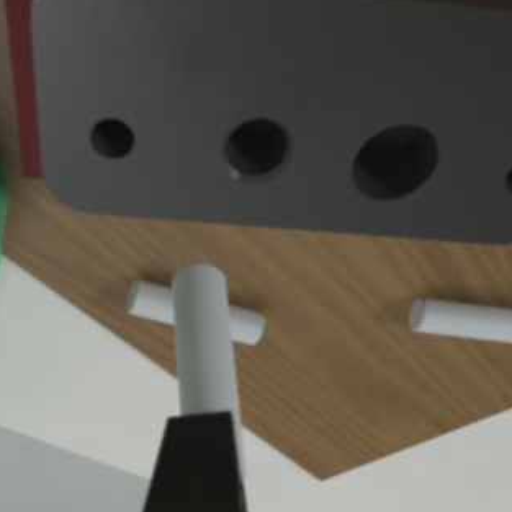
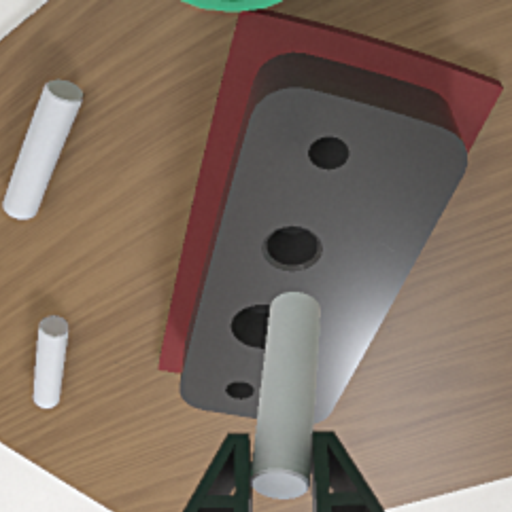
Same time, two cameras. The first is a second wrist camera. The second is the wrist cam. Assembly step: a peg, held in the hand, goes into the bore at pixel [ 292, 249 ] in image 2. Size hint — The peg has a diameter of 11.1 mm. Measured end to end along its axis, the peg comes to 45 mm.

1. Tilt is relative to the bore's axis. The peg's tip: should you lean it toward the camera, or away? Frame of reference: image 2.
away

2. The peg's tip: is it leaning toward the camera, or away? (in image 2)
toward

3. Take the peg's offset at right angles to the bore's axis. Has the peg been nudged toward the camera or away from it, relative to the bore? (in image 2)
Toward it

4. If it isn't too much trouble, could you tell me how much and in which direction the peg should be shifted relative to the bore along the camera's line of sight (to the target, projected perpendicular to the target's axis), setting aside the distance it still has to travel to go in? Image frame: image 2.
14.7 mm away from the camera

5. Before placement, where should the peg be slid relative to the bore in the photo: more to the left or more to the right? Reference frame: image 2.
It should be slid more to the left.

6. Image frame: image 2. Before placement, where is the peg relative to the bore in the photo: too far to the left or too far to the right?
It's too far to the right.

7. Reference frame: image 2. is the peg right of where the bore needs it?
yes

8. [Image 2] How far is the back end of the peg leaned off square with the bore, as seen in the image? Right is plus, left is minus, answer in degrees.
-4°

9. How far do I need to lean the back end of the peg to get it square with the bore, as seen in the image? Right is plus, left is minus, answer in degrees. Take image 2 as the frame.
4°
